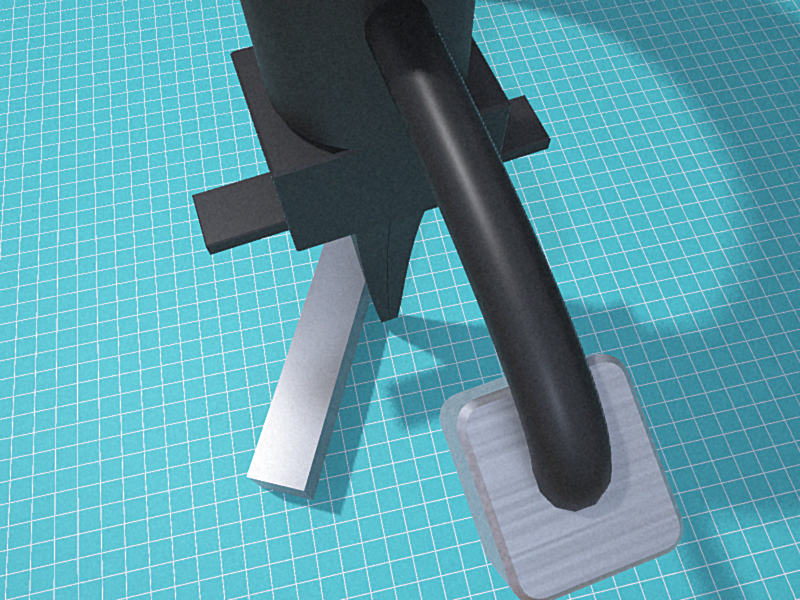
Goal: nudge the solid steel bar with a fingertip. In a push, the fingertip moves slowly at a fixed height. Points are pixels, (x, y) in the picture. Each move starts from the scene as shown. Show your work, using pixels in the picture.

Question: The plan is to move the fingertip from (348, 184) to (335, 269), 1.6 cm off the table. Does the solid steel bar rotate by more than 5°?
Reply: Center of mass: (321, 359)
The line of the push goes through the center of mass.
That leaves almost no lever to turn it.
Answer: No.

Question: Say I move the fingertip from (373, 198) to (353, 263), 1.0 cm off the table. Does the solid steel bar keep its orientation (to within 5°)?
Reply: Center of mass: (321, 359)
The line of the push goes through the center of mass.
That leaves almost no lever to turn it.
Answer: Yes

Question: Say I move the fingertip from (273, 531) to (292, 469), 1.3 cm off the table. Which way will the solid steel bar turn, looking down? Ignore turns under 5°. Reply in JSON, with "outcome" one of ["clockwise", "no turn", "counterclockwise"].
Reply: Center of mass: (321, 359)
Looking along the push, its line passes 0.2 cm right of the center of mass.
That leaves almost no lever to turn it.
Answer: {"outcome": "no turn"}

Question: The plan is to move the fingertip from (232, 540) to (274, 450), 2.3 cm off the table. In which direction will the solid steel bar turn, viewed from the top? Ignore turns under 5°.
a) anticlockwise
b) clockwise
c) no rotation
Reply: Center of mass: (321, 359)
The line of the push goes through the center of mass.
That leaves almost no lever to turn it.
Answer: c

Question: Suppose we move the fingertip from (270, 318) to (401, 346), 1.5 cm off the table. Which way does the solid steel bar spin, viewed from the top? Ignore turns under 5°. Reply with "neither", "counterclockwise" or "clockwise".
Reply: Center of mass: (321, 359)
Looking along the push, its line passes 1.5 cm left of the center of mass.
Pushing on the left turns it clockwise.
Answer: clockwise

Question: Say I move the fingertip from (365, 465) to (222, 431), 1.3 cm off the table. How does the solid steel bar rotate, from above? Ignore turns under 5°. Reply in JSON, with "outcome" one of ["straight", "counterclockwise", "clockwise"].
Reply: Center of mass: (321, 359)
Looking along the push, its line passes 4.4 cm left of the center of mass.
Pushing on the left turns it clockwise.
Answer: {"outcome": "clockwise"}
